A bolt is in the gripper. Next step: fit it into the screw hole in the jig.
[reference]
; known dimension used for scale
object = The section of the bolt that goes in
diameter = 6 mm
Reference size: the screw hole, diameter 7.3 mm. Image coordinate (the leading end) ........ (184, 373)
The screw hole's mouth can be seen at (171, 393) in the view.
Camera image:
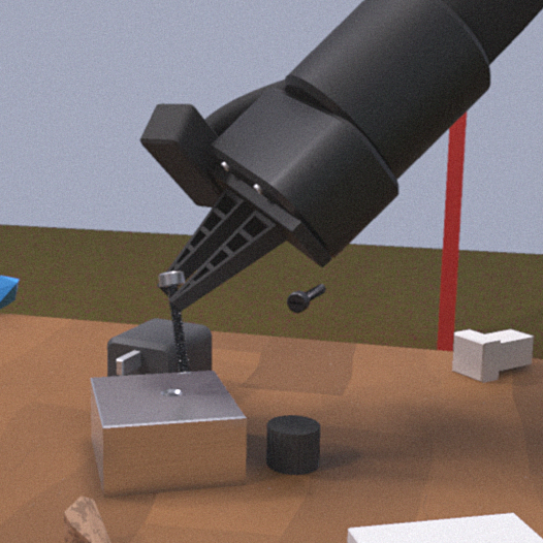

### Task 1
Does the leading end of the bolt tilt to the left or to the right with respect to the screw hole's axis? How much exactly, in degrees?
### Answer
Right, 8°
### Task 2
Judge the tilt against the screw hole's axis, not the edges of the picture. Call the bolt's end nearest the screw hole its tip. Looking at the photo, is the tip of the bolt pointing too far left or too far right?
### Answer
It's pointing too far right.
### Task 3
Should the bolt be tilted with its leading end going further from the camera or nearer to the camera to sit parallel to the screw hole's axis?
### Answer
Further
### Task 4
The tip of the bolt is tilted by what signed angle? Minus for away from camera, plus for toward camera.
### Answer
+18°
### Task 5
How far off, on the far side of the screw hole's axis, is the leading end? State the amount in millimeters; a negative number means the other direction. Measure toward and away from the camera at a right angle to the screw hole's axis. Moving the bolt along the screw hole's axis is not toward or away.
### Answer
+2.3
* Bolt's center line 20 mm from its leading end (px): (178, 328)
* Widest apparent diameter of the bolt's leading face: 13 px
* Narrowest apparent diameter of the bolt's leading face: 0 px
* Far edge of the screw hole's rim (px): (171, 390)
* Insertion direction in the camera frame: [-0.01, 0.98, 0.18]
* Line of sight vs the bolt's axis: 89°
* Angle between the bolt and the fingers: 54°
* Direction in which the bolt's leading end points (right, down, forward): [0.14, 0.98, -0.13]
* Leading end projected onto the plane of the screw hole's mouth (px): (184, 391)
